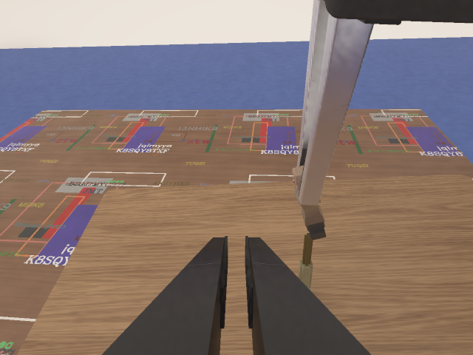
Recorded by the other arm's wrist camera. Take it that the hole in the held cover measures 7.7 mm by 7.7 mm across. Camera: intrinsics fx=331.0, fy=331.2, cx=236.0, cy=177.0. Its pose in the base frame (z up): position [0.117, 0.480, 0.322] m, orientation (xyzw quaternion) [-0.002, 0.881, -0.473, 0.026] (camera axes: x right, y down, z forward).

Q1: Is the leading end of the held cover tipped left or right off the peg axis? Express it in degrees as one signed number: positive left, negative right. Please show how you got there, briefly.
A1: Leading end at (317, 233)
50 mm back along its center line: (307, 194)
If it were straight, that would be at (323, 184)
The difference has a component of 14.8 px left
At about 1.36 px/mm, that's 14.8 / 1.36 = 10.9 mm
Its back end leans asin(10.9 / 50) = 13° that way, so its leading end points right
Answer: -13
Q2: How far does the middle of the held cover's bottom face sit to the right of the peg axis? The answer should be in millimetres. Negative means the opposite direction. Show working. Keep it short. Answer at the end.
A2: Leading end at (317, 233), peg at (309, 235)
Gap along the axis ≈ 2.6 mm
Pushed straight on, it lands at (317, 235)
Its miss has a component of 7.9 px right
Scale that way ≈ 1.21 px/mm
Offset = 7.9 / 1.21 = 6.5 mm
Answer: +6.5
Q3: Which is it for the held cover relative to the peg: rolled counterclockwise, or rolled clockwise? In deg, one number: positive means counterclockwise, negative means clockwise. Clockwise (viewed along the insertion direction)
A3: +3
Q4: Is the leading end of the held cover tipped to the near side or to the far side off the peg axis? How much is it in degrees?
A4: far side, 14°
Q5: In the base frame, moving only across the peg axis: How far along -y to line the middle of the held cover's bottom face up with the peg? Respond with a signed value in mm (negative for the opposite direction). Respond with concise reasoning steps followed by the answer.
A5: Move right ≈ -6.6 mm, along [-0.97, 0.23, 0.00]
Move to the far side ≈ -2.0 mm, along [-0.23, -0.97, 0.00]
y: -6.6 × 0.23 + -2.0 × -0.97 = 0.4 mm
Answer: -0.4
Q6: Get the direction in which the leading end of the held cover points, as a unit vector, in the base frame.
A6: [-0.27, -0.17, -0.95]
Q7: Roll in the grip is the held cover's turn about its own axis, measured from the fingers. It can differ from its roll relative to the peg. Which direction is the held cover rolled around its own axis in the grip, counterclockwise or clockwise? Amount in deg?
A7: counterclockwise, 2°
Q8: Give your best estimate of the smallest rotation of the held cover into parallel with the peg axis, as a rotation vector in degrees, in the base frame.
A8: [10, -15, 0]
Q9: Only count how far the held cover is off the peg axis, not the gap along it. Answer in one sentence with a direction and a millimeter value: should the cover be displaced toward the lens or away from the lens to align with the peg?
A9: It should be displaced 2.0 mm toward the lens.
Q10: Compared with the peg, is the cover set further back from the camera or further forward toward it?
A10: Further back
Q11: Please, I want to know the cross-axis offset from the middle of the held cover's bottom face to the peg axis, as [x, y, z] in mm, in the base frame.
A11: [6.9, 0.4, 0.0]
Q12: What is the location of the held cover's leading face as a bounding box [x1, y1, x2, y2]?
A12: [308, 225, 326, 240]
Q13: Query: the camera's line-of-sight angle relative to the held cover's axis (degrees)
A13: 36°
